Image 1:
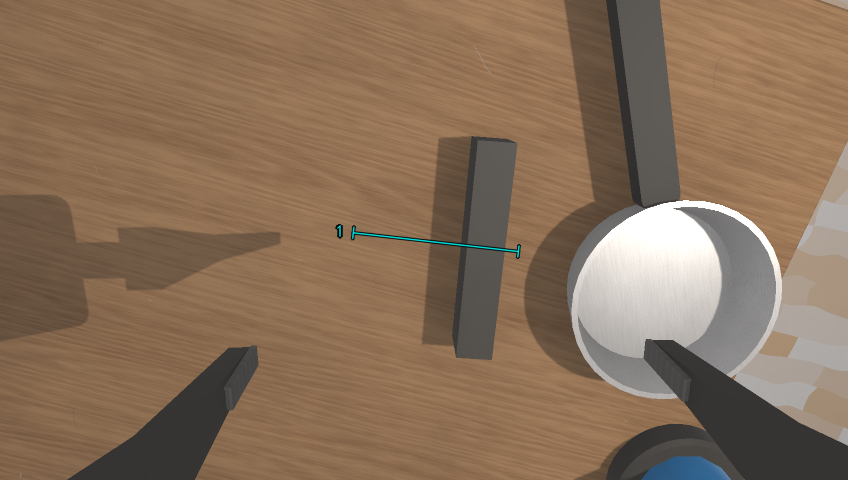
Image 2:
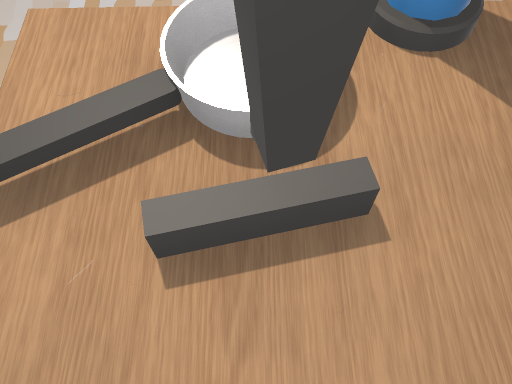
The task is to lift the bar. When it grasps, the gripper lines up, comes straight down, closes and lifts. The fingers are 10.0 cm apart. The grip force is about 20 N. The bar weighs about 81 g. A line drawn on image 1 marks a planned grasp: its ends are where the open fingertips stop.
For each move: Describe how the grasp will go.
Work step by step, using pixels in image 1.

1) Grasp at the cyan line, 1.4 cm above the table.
Open fingertips: (353, 232) and (518, 251)
Way in: clear.
The fingers overlap it by 1.7 cm from their tips.
Width at the pads: 2.1 cm
Once gripped, the pads press on it head-on.
Weight: about 81 g
Center of mass: (481, 248), 0.1 cm horizontally from the middle of where it's gripped
The pads can hold that.
Answer: It's held firmly, and lifts cleanly.
